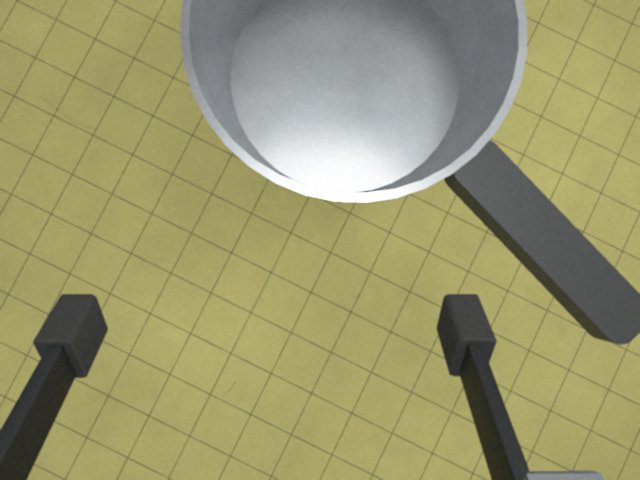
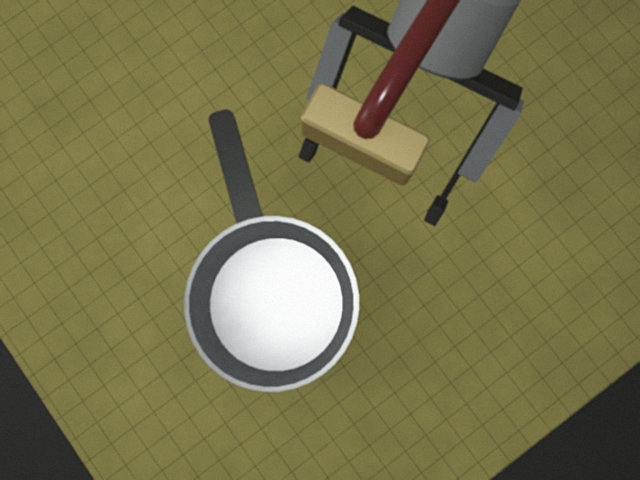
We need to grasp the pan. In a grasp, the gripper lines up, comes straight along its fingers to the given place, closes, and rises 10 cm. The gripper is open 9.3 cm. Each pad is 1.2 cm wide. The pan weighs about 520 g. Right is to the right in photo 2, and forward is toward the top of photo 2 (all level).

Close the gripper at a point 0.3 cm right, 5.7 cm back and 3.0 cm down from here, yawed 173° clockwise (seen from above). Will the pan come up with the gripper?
No
